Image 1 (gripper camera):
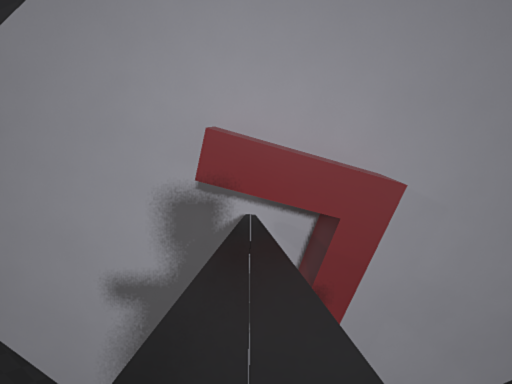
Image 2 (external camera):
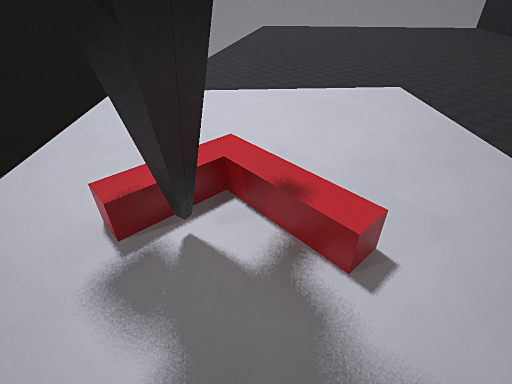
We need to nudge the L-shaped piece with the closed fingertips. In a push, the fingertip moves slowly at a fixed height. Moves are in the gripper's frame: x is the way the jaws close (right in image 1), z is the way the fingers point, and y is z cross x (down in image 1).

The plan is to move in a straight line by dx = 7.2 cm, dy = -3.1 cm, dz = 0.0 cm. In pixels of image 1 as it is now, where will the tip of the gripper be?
[375, 171]

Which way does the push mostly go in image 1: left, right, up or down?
right

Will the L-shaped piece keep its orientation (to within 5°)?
No.

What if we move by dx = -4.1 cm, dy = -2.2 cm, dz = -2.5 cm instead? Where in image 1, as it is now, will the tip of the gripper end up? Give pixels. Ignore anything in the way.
[163, 197]

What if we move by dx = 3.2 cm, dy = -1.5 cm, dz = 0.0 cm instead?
[303, 196]
